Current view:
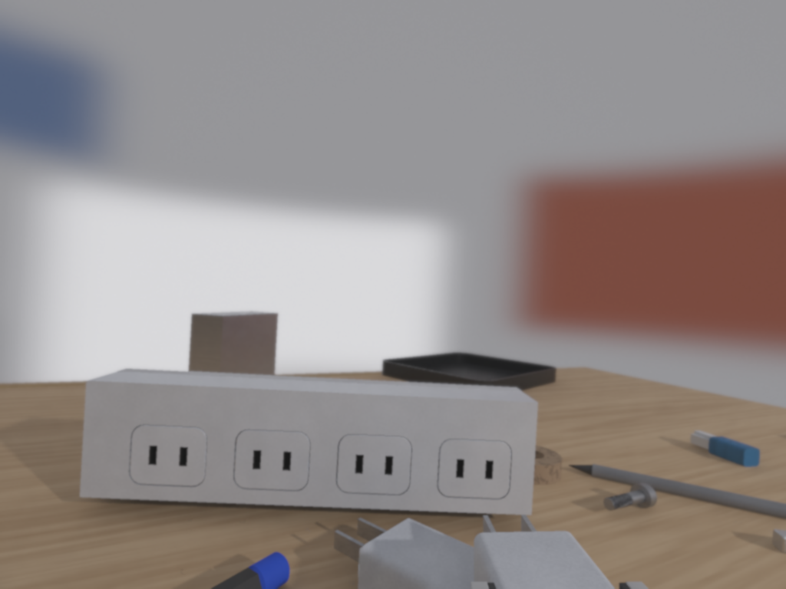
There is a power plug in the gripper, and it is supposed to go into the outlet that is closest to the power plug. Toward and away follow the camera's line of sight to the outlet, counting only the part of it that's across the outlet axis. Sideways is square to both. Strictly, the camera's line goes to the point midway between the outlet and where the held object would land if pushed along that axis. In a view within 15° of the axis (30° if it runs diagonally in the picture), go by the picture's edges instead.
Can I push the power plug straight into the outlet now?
Not yet. Roll the power plug 3° clockwise, as seen from its back end. Then guide it straight in.
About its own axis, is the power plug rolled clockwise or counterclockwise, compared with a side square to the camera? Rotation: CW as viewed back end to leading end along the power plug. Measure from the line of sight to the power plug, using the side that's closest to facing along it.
Clockwise
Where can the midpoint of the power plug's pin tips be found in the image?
(504, 524)
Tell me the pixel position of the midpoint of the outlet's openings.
(474, 469)
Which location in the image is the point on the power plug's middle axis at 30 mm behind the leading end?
(536, 583)
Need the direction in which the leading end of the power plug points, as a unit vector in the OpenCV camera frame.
[-0.03, 0.00, 1.00]
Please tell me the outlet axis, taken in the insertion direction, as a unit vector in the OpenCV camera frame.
[-0.03, 0.00, 1.00]
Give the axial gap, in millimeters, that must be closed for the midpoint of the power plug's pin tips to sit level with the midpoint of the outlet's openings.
44.9 mm
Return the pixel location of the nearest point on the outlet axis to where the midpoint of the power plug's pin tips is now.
(504, 523)
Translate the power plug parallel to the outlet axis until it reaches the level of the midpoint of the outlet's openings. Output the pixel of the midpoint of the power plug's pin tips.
(474, 469)
